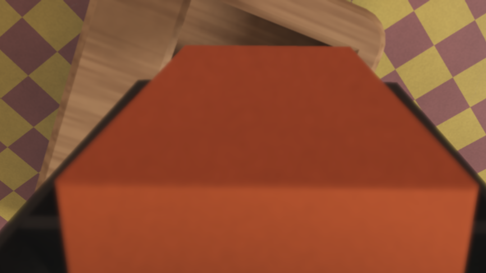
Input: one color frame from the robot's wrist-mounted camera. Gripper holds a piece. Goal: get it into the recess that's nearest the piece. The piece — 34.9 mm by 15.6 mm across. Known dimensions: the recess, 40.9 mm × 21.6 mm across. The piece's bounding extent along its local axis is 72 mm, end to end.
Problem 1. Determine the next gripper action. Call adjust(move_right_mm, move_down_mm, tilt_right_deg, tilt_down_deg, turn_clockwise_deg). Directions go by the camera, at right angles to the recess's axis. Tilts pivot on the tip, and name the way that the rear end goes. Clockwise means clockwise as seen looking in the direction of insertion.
adjust(0.0, -1.1, 7, -2, 21)
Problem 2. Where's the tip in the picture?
(267, 81)
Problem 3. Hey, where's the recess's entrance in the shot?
(259, 65)
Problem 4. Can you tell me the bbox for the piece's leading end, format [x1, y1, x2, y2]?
[185, 44, 349, 117]
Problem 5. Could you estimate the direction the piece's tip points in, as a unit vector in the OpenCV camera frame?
[0.01, -0.35, 0.94]
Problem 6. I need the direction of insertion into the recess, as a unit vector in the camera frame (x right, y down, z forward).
[-0.12, -0.31, 0.94]
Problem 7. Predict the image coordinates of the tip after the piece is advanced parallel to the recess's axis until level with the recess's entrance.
(259, 70)
